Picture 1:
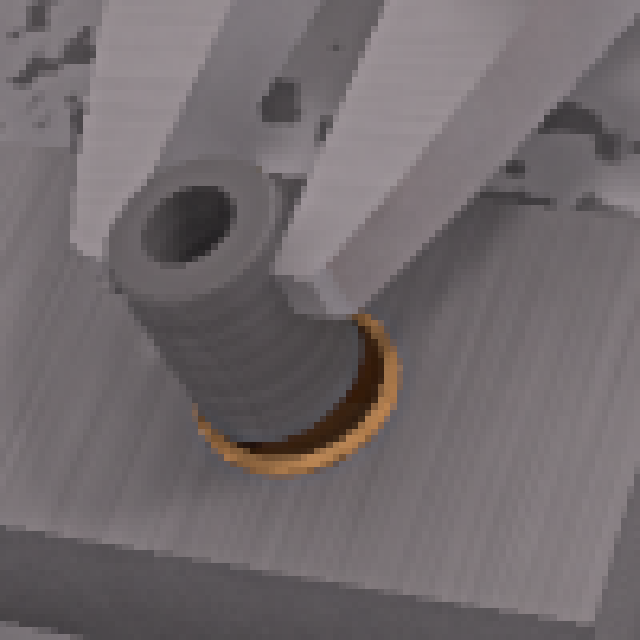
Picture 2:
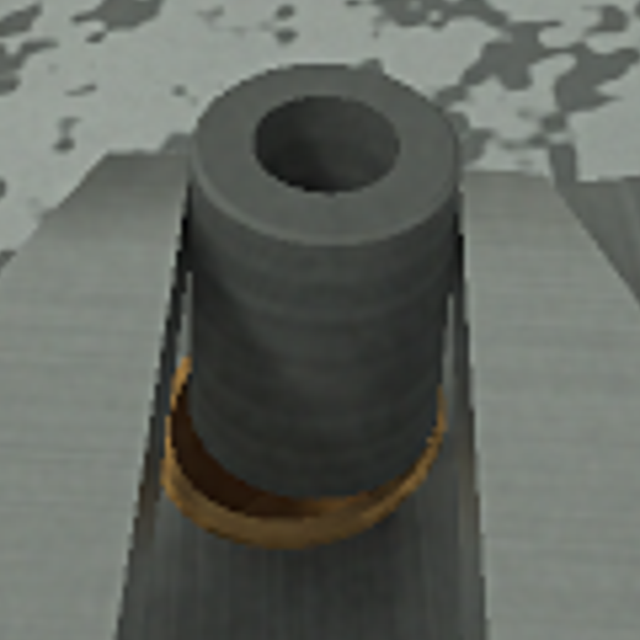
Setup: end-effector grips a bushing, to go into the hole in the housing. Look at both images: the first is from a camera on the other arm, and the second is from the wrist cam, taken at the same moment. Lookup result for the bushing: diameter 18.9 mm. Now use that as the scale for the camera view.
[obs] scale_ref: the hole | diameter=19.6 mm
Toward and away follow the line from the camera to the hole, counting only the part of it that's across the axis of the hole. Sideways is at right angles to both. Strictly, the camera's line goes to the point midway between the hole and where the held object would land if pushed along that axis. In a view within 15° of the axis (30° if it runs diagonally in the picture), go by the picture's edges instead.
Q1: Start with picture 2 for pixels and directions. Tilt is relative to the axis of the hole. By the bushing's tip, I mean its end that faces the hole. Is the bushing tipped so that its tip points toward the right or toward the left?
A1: Its tip points toward the left.

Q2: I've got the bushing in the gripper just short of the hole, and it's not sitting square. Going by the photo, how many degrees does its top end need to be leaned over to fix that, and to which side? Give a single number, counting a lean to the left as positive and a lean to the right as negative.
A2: 9°

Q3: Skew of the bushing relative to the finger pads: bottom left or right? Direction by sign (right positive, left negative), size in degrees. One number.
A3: 0
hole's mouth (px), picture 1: (294, 380)
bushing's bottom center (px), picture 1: (278, 368)
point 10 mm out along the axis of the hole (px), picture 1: (273, 326)
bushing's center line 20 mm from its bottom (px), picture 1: (205, 252)
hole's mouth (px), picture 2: (296, 410)
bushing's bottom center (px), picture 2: (314, 395)
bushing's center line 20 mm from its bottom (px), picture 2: (323, 191)
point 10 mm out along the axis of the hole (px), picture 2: (279, 314)
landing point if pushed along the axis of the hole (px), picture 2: (316, 410)
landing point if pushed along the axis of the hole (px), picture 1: (281, 377)
